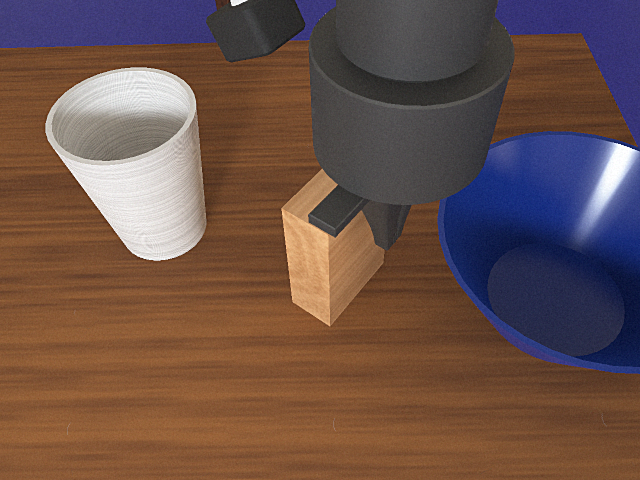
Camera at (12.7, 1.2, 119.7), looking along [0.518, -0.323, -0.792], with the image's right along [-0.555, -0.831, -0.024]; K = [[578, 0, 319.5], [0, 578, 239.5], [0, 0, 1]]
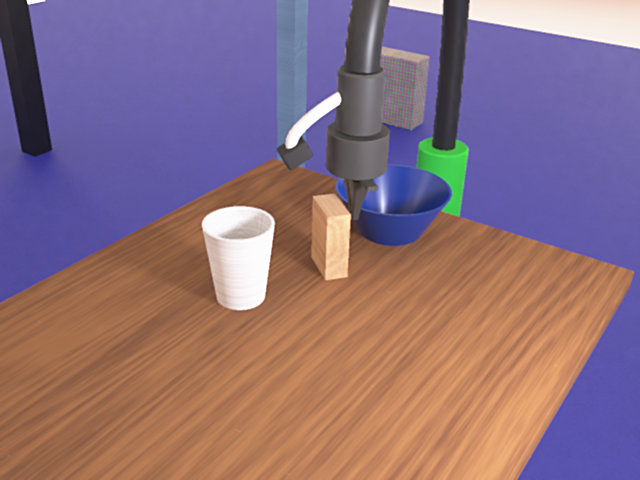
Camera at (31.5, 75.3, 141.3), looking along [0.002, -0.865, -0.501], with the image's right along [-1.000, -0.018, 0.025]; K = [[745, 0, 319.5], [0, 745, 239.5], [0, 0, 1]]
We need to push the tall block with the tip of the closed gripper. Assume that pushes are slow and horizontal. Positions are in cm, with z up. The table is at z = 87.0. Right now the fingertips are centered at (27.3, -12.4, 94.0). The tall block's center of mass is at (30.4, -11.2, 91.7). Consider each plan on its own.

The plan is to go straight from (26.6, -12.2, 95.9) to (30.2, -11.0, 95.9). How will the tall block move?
It starts to tip over.

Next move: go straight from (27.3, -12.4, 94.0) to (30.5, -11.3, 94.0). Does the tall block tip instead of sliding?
Yes
